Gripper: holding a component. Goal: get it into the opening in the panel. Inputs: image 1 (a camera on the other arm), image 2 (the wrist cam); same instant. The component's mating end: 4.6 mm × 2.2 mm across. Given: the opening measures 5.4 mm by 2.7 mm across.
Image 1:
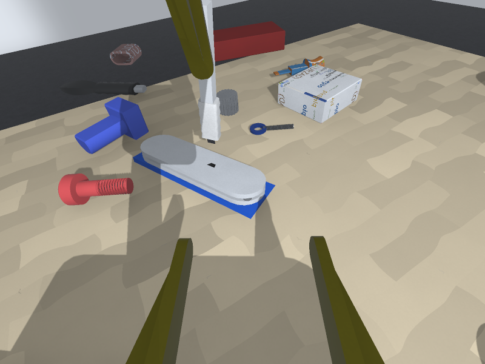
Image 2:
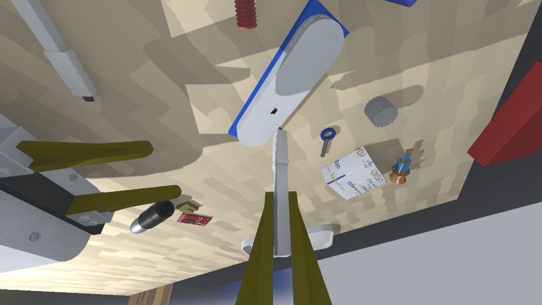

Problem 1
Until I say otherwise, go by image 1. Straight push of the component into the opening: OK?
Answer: No. Tilt the component's back end 13° farther from the camera, pivoting on its tip. Turn it 19° clockwise, as seen from its back end. Shift the component 1.2 mm left and 0.5 mm farther from the camera. Then guide it straight in.
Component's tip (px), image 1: (211, 142)
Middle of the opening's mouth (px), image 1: (212, 164)
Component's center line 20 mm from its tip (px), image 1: (209, 114)
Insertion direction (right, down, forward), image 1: [0.00, 0.76, 0.65]
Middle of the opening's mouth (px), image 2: (274, 111)
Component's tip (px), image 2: (279, 129)
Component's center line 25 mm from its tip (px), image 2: (280, 162)
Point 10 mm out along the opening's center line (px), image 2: (277, 120)
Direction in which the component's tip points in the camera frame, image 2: [0.00, -0.79, 0.62]
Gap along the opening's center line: 16.9 mm
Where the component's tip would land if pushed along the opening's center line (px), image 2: (273, 112)
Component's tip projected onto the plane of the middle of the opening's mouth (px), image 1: (214, 165)
